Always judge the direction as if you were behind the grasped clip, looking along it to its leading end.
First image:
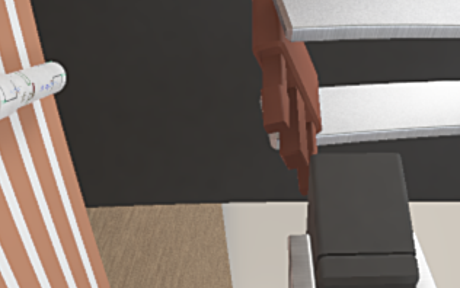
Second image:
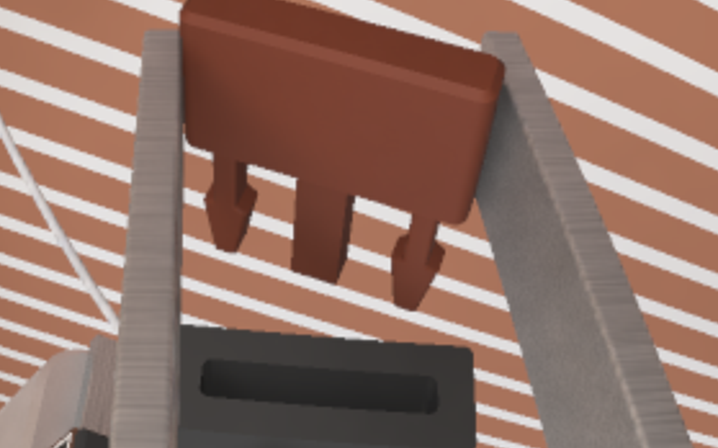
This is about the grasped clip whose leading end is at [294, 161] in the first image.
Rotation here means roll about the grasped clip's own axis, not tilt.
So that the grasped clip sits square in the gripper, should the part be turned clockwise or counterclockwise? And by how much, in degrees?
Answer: 24 degrees counterclockwise

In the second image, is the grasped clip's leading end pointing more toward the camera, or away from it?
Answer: away

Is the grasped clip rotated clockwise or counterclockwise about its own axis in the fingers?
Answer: clockwise

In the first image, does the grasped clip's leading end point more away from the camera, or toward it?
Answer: toward
